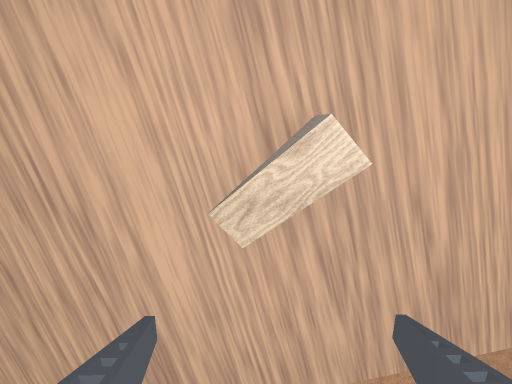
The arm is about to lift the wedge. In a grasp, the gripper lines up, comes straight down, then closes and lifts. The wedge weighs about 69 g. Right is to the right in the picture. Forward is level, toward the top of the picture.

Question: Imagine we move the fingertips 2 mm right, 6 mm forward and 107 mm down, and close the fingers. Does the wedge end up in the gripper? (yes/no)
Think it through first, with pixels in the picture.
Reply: Open fingertips: [204, 223] and [330, 223]
Their height above the table: 10 mm
Way in: clear.
The fingers overlap it by 8 mm from their tips.
They meet a corner or a slope.
That's too steep for friction to hold.
Answer: no

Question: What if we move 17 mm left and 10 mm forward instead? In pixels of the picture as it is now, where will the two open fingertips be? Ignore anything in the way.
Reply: [112, 307] and [356, 305]

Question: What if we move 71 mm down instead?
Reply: [192, 251] and [341, 250]
